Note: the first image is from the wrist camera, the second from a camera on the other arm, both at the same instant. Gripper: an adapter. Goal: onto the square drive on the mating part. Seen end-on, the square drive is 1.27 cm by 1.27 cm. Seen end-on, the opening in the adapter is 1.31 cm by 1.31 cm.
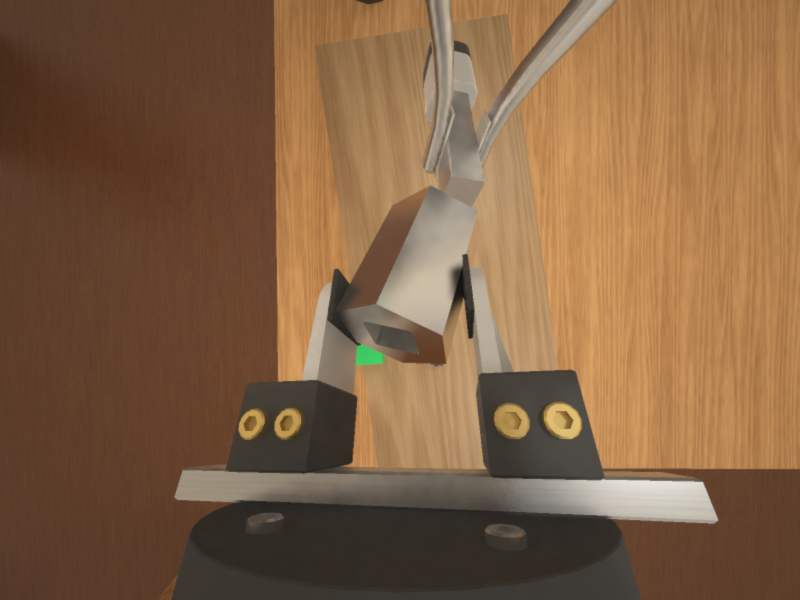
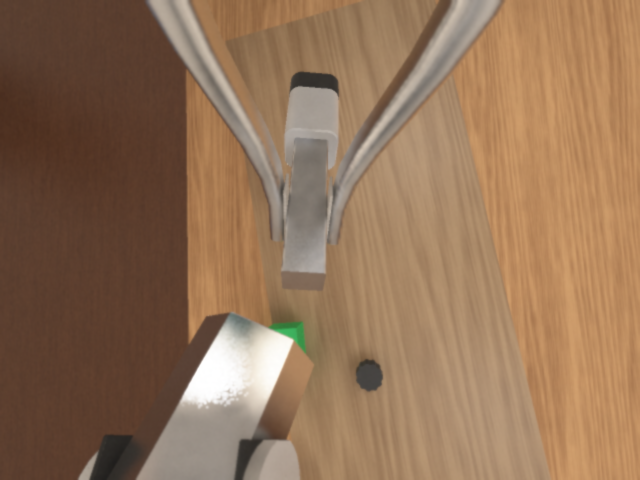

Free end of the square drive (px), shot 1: (461, 193)
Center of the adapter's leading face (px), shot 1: (435, 227)
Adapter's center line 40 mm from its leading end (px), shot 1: (395, 330)
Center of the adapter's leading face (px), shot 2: (260, 339)
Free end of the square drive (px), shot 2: (303, 281)
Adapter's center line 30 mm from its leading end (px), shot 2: (197, 468)
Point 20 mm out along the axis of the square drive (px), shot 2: (298, 351)
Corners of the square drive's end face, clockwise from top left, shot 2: (280, 270), (326, 273), (322, 291), (282, 288)
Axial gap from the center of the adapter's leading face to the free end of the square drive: 17.1 mm
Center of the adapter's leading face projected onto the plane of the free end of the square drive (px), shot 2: (267, 280)
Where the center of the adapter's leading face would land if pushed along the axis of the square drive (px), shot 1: (433, 190)
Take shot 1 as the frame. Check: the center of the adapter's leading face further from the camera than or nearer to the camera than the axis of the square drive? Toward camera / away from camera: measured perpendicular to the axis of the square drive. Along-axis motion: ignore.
Nearer
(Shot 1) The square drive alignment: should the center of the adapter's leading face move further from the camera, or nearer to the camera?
Further
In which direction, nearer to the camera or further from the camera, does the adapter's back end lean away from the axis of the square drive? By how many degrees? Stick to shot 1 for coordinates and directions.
Nearer, 9°
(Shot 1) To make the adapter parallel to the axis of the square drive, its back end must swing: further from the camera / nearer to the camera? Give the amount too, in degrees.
Further, 9°
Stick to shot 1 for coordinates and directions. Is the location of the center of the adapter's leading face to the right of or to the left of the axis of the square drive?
Left
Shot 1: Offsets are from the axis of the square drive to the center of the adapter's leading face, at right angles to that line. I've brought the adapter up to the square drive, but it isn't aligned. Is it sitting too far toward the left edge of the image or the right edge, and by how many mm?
The left edge, 10.0 mm
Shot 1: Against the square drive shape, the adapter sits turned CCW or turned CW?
CCW
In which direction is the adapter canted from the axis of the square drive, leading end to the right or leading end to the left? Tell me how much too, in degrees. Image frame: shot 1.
Right, 17°
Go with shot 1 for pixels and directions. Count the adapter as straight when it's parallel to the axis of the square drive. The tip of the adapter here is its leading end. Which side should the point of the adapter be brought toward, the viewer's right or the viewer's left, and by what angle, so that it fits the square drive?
The viewer's left, 17°
